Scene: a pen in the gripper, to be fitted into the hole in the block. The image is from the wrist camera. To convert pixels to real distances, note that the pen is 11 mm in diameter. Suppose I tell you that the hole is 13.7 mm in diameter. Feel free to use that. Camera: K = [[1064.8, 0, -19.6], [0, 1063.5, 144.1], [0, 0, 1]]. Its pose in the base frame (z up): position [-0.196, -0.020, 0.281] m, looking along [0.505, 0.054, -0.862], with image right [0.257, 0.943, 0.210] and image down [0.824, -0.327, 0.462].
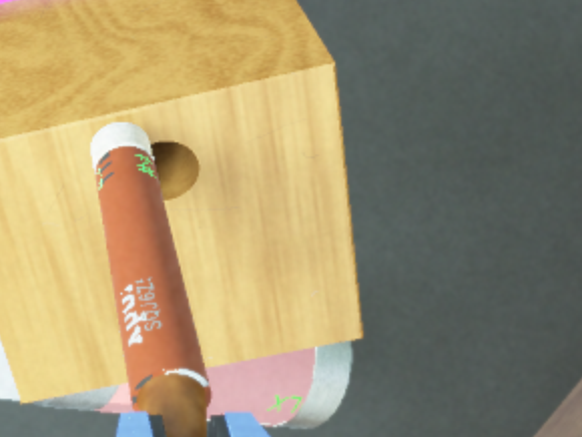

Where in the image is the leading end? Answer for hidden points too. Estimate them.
[119, 144]
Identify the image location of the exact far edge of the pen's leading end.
[124, 163]
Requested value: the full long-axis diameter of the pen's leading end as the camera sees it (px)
48 px
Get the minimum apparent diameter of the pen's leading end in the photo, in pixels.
40 px
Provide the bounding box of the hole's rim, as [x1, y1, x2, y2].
[127, 141, 199, 200]
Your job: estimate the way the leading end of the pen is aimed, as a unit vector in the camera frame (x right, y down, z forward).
[0.00, -0.53, 0.85]
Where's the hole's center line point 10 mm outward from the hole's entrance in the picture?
[171, 201]
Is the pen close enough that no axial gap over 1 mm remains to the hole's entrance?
yes
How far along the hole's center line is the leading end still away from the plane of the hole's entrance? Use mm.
0 mm
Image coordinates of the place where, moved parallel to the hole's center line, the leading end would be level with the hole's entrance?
[119, 143]
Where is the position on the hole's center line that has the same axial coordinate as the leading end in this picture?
[163, 172]
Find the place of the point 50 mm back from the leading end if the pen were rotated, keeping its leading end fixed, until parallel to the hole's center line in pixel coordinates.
[157, 319]
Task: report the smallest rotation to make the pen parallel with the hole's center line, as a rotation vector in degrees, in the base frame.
[0, -1, 0]
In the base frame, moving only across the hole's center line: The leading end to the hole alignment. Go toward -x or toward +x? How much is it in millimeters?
+x, 8 mm
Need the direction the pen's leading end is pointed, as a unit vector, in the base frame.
[-0.01, 0.22, -0.98]
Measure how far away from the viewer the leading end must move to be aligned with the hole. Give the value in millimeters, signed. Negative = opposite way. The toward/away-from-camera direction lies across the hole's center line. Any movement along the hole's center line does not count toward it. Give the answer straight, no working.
8
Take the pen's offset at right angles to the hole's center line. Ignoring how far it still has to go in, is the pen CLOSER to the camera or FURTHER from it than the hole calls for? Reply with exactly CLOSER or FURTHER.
CLOSER
